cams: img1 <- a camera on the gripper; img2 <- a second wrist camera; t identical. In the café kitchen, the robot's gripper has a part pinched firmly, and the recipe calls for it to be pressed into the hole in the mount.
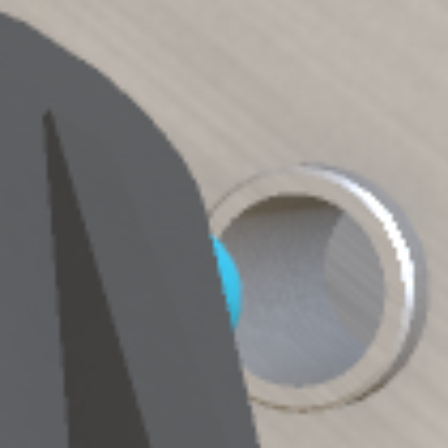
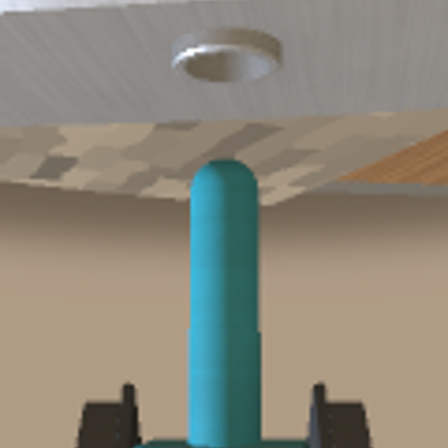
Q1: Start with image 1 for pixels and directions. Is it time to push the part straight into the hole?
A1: Yes. It's lined up and straight, so push it straight in.
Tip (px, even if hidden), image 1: (196, 292)
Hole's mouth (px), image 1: (293, 290)
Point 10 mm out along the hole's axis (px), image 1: (222, 303)
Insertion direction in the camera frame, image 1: [0.54, -0.10, 0.83]
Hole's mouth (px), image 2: (227, 68)
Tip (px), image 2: (224, 159)
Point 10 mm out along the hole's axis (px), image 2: (227, 138)
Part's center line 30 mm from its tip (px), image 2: (224, 386)
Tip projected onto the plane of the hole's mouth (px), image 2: (224, 70)
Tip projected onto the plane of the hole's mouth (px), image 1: (288, 277)
